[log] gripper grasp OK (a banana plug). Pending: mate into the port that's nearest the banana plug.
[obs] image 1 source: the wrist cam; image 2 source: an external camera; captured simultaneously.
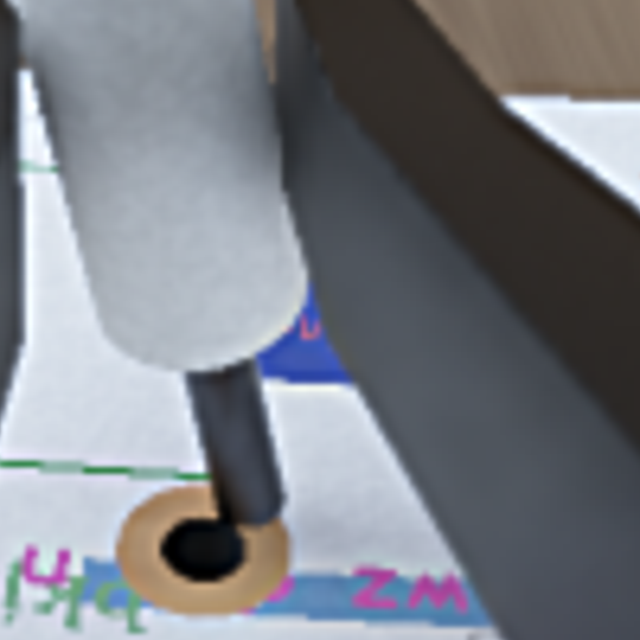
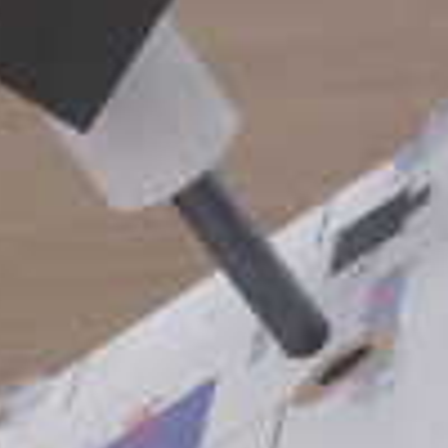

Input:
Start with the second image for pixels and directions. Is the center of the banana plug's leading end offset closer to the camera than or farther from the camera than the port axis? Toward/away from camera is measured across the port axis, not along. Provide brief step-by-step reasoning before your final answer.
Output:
The second image: leading end at [312, 346], port at [345, 365]
The first image: leading end at [252, 507], port at [204, 549]
Let g be the gap along the axis, d the offset away from the second image's camera, and s the offset to the right in the second image
s ≈ -1.1 mm
In the second image it looks 2.5 mm out along the axis: 0.97 g + 0.23 d = 2.5
In the first image it looks 2.5 mm across the axis (right is positive): 0.97 d + 0.23 s = 2.5
Solving: g = 1.9 mm, d = 2.8 mm
Answer: Farther
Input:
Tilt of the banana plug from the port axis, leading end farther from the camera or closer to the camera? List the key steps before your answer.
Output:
If it were straight, the banana plug would be seen about 77° from end-on
It's seen about 65° from end-on
Its tail end leans 77 - 65 = 12° closer to the camera, so its leading end points farther from the camera
Answer: Farther
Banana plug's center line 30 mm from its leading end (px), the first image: [160, 121]
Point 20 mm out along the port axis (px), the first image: [221, 298]
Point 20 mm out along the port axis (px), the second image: [182, 141]
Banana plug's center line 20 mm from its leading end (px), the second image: [158, 137]
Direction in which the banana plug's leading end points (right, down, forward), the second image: [0.53, 0.71, 0.46]
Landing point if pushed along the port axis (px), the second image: [327, 367]
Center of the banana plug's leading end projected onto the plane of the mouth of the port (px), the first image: [250, 529]
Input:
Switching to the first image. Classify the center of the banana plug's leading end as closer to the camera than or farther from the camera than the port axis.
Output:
Farther
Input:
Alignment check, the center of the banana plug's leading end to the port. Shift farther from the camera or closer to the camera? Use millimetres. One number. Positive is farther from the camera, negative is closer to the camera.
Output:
-1.7
